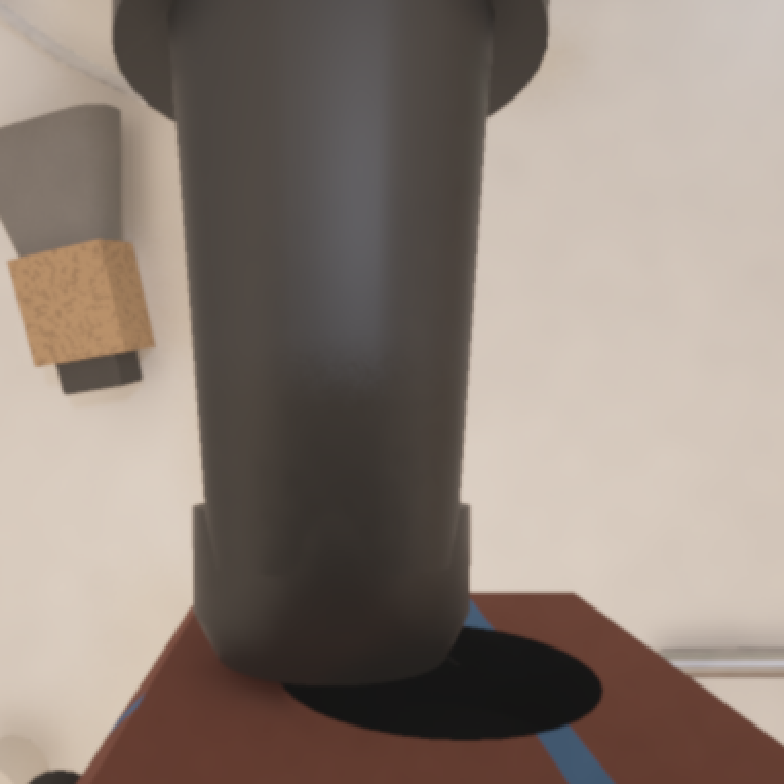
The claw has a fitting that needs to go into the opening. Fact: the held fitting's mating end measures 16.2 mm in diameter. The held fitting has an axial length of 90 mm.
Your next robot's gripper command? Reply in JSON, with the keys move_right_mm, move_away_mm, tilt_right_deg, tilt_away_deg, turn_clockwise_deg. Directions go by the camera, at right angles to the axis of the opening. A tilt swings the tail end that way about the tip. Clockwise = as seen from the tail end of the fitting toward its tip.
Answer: {"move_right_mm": 6.1, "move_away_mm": -0.8, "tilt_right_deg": 1, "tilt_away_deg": -4, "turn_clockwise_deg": 0}
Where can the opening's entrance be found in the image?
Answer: [434, 669]
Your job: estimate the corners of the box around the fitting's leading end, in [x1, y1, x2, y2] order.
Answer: [218, 625, 445, 685]
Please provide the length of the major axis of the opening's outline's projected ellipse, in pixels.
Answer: 325
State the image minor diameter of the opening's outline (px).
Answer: 116
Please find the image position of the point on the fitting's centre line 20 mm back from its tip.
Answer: [330, 312]
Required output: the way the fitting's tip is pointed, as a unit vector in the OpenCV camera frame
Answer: [0.00, 1.00, 0.05]
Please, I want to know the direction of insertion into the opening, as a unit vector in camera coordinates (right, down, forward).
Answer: [0.00, 0.99, 0.12]
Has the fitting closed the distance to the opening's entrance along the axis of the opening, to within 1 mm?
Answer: yes
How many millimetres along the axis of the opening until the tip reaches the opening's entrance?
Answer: 1 mm
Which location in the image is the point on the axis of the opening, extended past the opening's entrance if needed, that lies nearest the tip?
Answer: [435, 658]
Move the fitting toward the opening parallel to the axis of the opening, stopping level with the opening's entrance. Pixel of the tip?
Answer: [331, 660]
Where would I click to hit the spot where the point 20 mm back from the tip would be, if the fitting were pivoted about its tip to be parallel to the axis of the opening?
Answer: [332, 307]
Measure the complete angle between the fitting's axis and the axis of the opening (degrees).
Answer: 4.1
